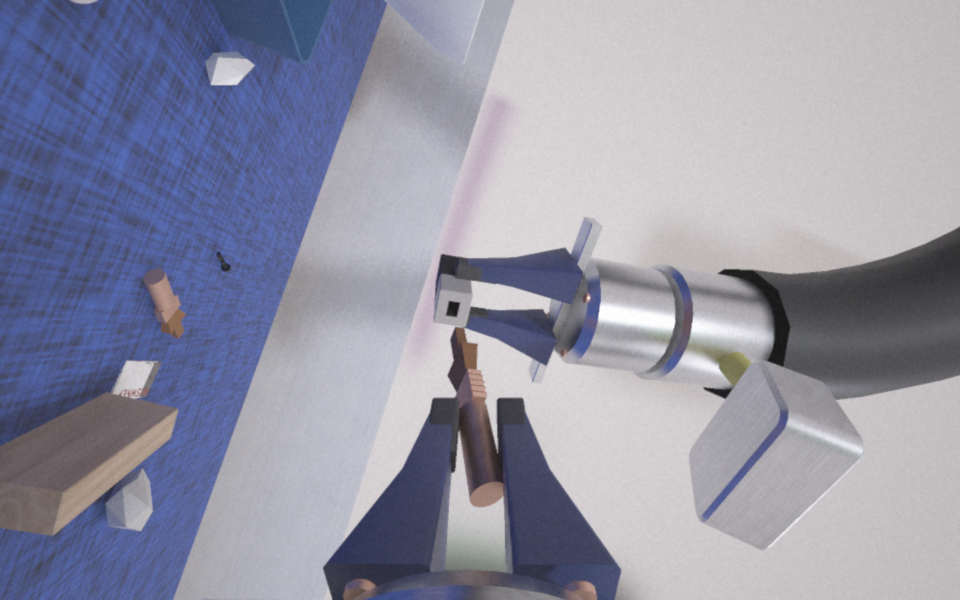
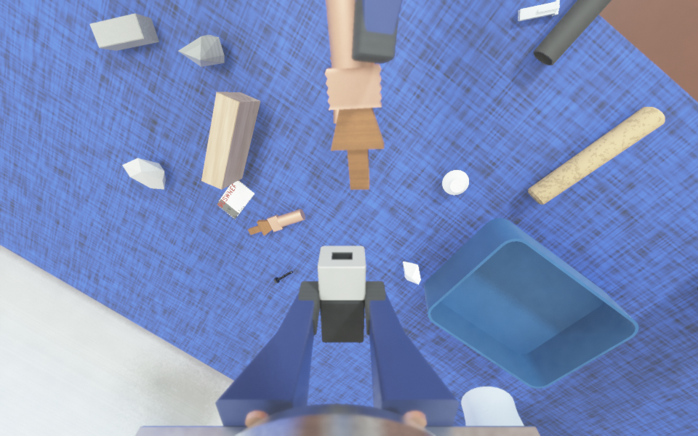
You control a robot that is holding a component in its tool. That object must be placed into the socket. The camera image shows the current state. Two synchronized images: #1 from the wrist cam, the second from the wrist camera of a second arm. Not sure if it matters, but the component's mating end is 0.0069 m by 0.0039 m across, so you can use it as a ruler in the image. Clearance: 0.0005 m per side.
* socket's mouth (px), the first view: [452, 309]
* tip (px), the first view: [457, 333]
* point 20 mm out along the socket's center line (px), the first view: [453, 333]
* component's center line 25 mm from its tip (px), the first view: [465, 379]
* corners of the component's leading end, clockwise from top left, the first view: [455, 326], [464, 327], [458, 340], [449, 339]
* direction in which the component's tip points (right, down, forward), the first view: [-0.17, -0.58, 0.80]
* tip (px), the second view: [360, 187]
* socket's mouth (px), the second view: [342, 255]
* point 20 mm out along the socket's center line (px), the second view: [341, 211]
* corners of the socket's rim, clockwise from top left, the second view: [333, 252], [351, 252], [351, 259], [332, 259]
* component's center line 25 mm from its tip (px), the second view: [356, 117]
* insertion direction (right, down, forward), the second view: [0.00, 0.90, 0.44]
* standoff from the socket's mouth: 29.8 mm
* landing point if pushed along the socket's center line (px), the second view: [358, 255]
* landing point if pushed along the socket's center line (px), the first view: [455, 296]
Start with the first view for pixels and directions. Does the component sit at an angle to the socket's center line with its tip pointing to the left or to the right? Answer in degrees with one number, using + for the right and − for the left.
-6
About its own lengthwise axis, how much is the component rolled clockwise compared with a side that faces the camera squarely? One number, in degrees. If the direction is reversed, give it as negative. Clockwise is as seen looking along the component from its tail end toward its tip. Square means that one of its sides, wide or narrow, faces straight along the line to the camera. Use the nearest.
26
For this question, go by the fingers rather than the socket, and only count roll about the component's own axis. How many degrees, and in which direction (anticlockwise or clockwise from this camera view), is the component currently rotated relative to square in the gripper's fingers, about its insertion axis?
21°, clockwise
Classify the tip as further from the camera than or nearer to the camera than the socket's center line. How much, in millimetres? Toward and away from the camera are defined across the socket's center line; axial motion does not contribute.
nearer, 6.8 mm
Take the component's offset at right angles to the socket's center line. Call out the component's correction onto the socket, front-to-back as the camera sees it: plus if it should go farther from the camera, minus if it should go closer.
+6.8 mm
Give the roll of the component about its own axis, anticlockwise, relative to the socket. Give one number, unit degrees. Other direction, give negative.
-6
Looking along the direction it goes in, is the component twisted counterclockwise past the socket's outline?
No.
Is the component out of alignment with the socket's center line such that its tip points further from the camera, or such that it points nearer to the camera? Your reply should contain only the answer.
nearer
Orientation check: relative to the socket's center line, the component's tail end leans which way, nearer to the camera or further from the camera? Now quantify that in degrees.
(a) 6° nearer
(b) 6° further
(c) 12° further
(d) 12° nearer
b
